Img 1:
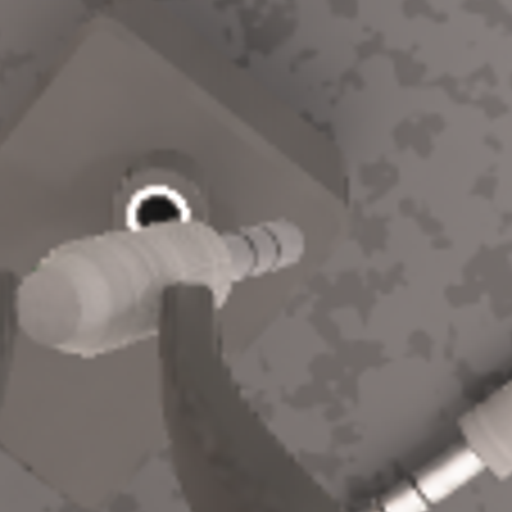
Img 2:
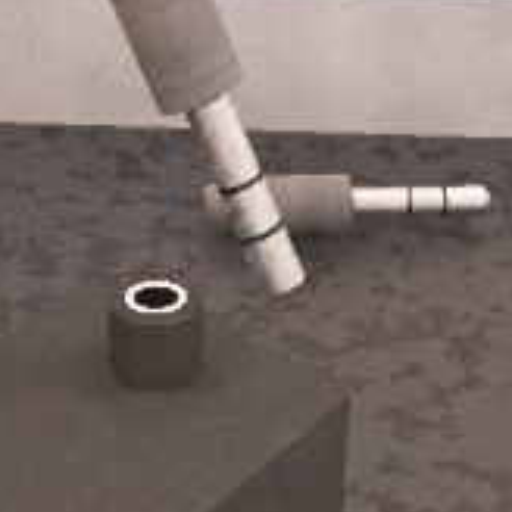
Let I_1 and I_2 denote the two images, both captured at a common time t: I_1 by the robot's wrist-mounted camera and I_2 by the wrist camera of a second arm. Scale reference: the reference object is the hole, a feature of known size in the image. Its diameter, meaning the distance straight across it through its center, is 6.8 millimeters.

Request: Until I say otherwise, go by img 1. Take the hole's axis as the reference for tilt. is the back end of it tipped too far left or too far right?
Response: left

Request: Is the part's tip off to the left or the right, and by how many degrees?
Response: The right, 24°

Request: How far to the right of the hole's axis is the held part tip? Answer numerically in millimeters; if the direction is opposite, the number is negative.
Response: +18.4

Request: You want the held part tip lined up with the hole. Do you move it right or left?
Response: left

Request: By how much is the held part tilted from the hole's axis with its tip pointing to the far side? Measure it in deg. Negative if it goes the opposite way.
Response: +5

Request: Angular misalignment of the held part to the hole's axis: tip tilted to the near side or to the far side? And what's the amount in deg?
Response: 5° to the far side
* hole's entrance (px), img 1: [158, 216]
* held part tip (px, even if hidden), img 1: [285, 242]
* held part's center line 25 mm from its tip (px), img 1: [205, 264]
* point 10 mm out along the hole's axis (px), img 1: [150, 236]
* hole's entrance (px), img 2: [155, 297]
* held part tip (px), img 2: [285, 289]
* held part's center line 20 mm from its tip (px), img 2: [231, 161]
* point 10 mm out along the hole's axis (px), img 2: [154, 234]
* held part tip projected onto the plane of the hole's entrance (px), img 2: [285, 304]
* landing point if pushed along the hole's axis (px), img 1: [285, 237]

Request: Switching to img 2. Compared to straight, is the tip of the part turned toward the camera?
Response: Yes

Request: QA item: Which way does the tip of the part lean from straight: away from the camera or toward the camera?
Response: The tip leans 9° toward the camera.
